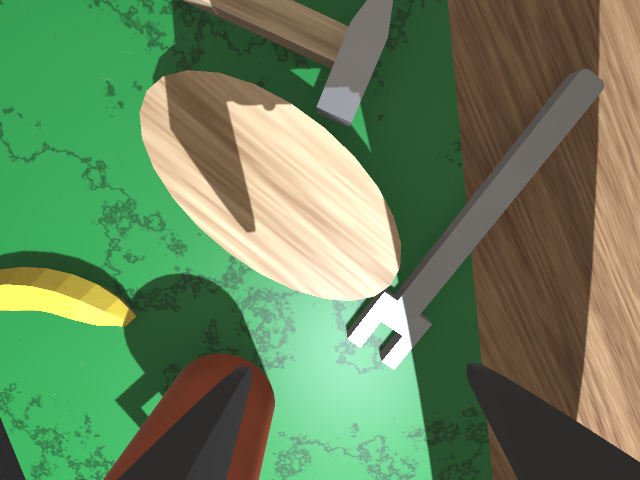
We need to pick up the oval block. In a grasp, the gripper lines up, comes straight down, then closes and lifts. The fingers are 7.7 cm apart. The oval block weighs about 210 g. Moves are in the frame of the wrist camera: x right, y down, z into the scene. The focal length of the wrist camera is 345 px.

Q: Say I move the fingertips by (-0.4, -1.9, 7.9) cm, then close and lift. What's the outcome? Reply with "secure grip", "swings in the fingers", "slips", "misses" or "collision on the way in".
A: slips

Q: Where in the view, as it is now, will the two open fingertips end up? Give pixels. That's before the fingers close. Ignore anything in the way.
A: (270, 289) and (401, 286)

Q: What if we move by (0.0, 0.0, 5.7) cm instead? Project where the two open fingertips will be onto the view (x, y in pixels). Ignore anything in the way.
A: (273, 330) and (420, 328)

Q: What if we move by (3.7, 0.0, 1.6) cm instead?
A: (350, 356) and (541, 354)

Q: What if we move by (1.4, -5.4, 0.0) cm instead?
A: (290, 222) and (506, 218)

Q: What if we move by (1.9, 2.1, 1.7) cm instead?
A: (305, 406) and (494, 404)

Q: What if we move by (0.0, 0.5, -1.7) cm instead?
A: (241, 409) and (490, 407)

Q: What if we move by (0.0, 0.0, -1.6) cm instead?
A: (241, 391) and (488, 389)

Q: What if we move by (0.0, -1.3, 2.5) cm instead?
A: (262, 319) and (441, 316)
